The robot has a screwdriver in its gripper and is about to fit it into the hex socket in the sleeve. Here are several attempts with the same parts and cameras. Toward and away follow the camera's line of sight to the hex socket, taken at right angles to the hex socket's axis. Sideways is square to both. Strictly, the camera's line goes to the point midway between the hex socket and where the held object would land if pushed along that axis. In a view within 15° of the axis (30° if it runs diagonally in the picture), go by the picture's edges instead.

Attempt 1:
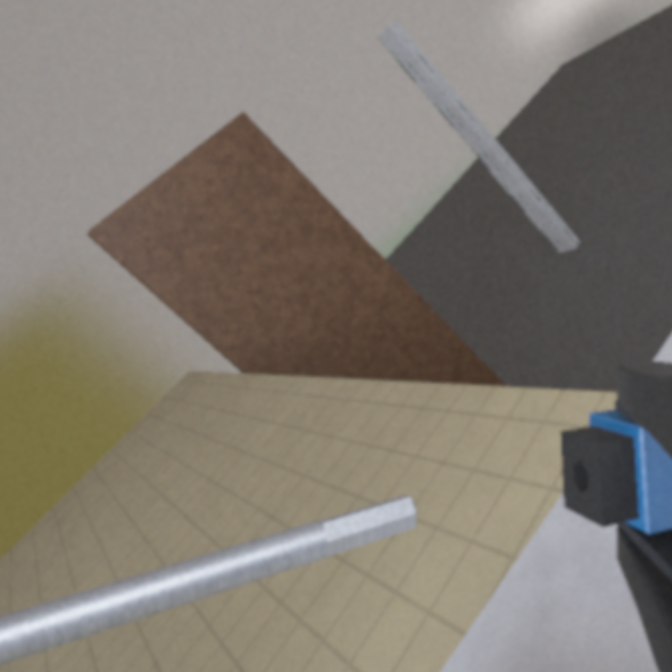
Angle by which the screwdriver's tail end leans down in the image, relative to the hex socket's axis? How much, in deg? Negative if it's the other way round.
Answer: 6
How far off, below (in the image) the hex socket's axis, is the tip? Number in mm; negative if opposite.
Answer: -0.1
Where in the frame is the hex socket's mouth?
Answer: [580, 476]
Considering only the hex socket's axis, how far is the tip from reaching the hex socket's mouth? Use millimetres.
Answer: 23.4 mm

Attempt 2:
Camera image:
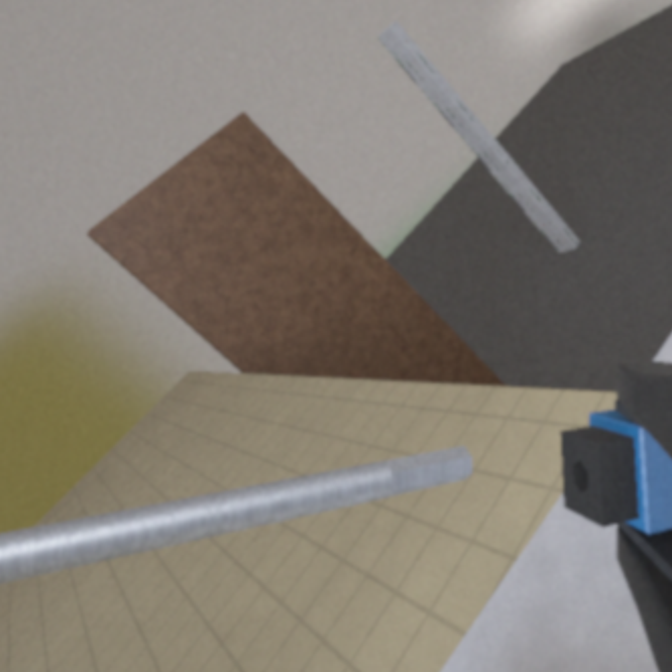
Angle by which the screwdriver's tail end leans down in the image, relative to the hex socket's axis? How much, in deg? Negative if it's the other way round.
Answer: 2
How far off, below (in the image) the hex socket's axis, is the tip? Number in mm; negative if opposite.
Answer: -4.1
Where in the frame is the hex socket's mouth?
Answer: [580, 476]
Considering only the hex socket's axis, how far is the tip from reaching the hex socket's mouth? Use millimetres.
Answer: 17.0 mm

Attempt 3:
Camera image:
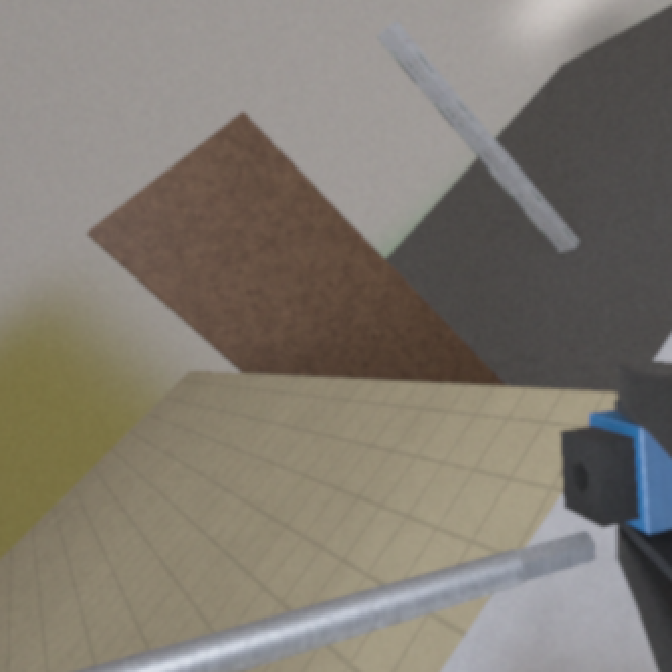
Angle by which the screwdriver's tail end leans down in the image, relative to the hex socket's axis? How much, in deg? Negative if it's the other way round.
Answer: 1
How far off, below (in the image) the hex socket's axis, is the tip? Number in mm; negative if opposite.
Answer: 8.0
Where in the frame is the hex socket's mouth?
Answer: [580, 476]
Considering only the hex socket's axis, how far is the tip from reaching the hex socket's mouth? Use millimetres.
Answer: 2.5 mm

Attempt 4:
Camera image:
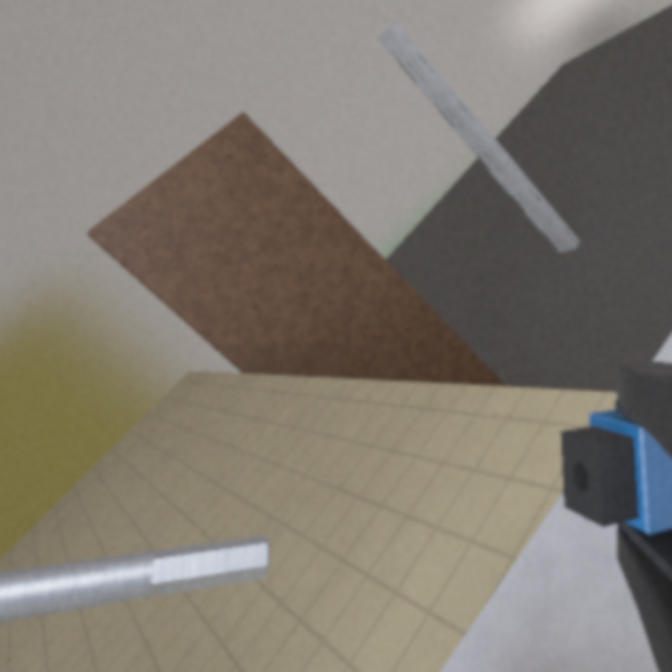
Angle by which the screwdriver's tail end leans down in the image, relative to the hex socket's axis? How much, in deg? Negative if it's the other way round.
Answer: -3
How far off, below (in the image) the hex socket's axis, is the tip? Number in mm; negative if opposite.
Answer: 1.4
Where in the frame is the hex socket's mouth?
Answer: [580, 476]
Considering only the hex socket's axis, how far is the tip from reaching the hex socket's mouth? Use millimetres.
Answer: 39.3 mm

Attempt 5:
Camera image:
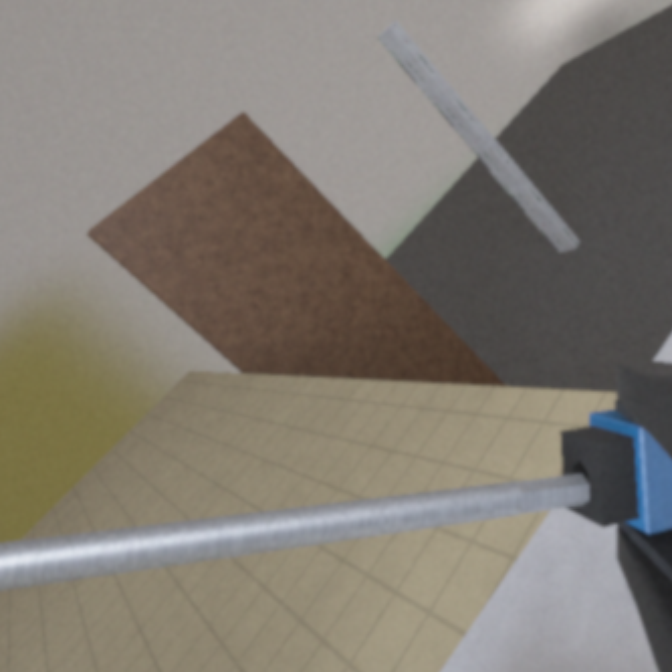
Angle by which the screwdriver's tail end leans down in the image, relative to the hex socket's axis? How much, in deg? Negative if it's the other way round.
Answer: -4
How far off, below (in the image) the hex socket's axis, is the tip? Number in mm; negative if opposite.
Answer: 1.5
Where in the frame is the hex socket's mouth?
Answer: [580, 476]
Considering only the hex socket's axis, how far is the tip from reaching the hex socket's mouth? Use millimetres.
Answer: 0.5 mm

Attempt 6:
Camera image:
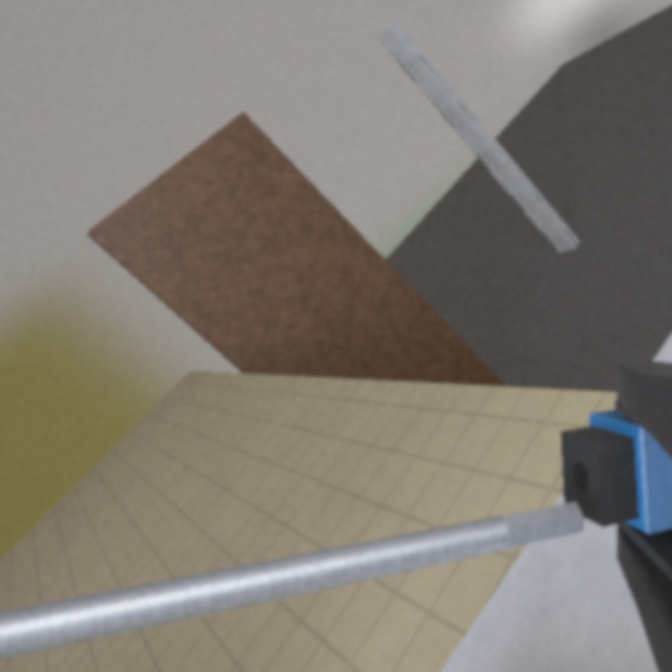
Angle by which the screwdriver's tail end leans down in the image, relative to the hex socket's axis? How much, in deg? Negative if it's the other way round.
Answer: -1
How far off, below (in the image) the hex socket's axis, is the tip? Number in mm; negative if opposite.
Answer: 4.6
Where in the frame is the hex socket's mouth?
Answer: [580, 476]
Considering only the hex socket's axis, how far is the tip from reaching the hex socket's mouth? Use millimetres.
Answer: 3.1 mm

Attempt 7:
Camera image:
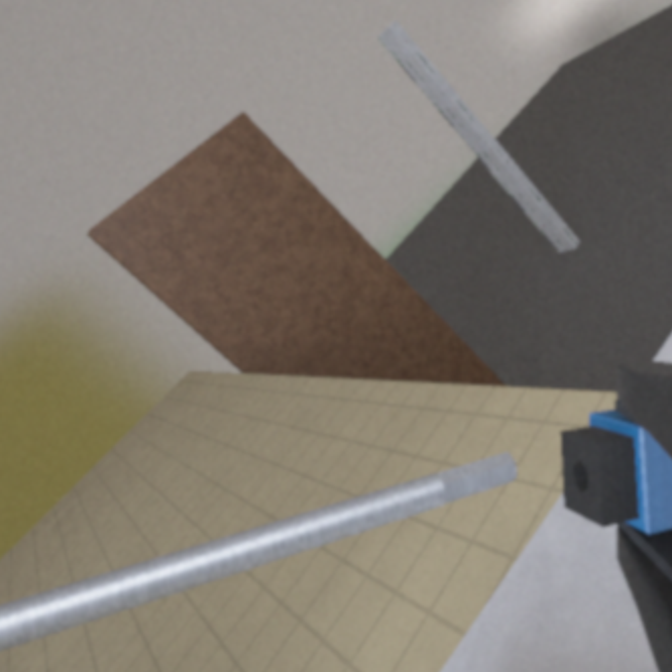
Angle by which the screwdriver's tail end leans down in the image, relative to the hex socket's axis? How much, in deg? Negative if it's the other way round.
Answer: 6
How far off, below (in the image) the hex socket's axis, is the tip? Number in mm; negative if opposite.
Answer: -2.8
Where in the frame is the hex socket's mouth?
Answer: [580, 476]
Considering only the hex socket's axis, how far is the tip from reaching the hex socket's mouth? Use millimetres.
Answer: 8.8 mm

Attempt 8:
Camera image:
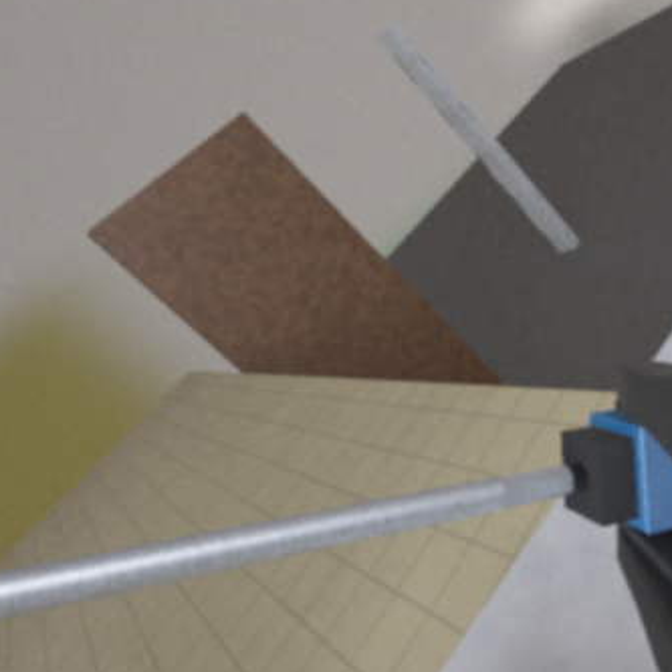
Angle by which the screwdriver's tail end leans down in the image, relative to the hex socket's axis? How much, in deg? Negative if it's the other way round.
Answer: 0
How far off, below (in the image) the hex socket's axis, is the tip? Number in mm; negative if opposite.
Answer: 0.0
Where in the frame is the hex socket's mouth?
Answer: [580, 476]
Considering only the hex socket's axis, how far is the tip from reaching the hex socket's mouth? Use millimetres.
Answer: 2.1 mm
